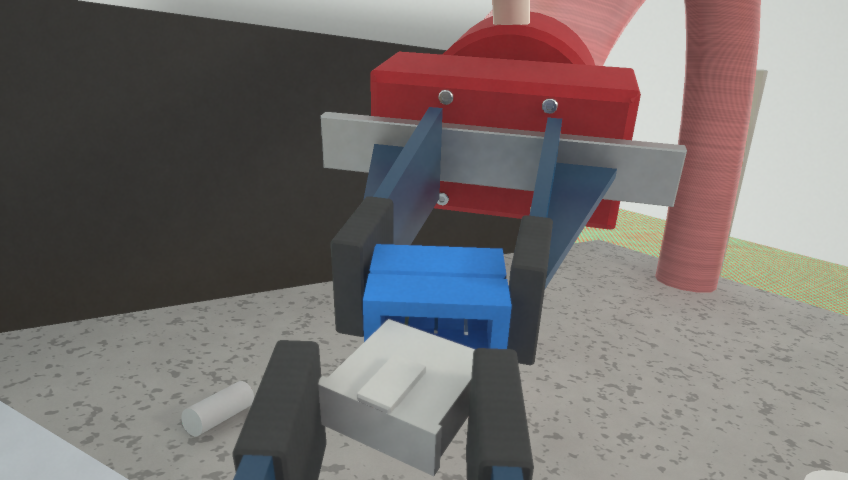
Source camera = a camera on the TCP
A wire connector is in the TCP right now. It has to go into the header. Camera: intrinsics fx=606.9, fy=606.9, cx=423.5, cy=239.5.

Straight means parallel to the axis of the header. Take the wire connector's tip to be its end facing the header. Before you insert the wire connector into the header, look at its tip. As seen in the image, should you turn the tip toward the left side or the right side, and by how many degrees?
The left side, 27 degrees
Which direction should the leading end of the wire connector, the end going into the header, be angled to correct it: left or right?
left
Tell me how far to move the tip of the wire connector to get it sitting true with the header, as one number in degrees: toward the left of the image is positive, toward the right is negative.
27°
